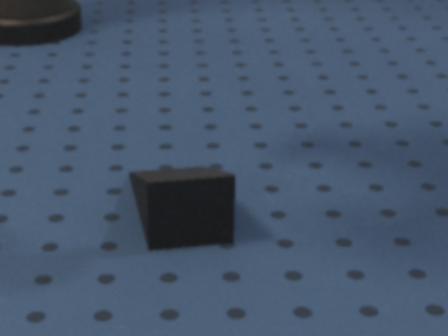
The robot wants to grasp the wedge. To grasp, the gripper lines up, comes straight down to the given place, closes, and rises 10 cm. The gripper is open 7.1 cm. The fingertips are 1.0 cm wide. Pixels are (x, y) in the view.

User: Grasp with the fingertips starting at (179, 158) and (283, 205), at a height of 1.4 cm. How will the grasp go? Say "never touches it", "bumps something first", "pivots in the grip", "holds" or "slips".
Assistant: slips
